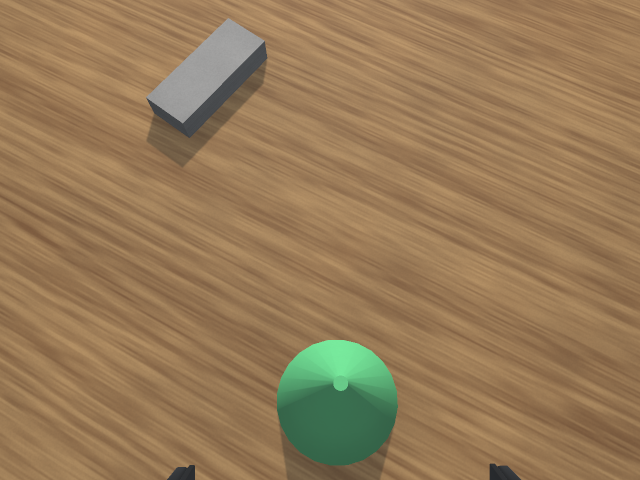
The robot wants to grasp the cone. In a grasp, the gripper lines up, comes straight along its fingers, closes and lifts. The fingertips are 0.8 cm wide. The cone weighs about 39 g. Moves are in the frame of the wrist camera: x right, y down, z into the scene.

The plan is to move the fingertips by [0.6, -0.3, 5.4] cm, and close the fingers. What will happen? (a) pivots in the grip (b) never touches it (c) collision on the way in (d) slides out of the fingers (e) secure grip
e
